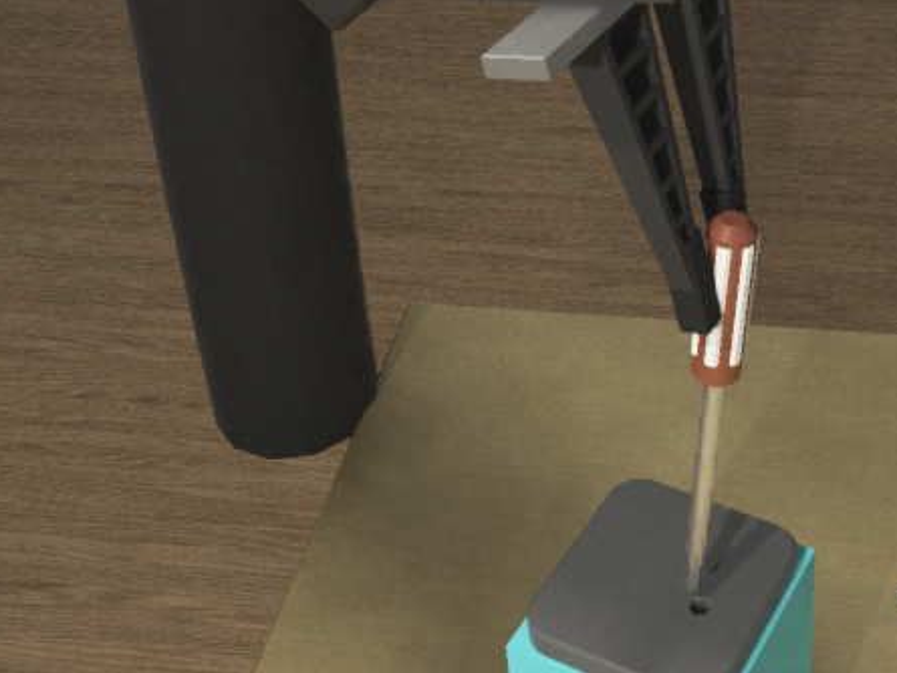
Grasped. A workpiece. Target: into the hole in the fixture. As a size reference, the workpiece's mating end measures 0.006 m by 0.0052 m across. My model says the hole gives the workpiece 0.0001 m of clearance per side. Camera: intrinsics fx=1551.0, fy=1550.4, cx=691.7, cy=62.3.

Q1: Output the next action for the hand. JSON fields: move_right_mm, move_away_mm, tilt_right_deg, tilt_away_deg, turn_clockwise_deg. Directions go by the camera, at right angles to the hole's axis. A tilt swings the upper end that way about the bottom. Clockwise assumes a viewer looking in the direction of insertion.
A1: {"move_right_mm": 2.4, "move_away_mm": -1.2, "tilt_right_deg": -6, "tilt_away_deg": -3, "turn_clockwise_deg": 0}

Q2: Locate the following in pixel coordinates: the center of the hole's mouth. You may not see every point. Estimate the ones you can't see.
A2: (699, 605)

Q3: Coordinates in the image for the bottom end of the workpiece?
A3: (691, 584)

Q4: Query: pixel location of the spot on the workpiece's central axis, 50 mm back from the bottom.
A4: (706, 457)

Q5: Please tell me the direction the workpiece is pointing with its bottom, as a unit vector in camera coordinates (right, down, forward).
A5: [-0.08, 0.88, 0.46]

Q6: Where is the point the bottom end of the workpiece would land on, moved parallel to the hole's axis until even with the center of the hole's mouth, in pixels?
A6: (691, 602)
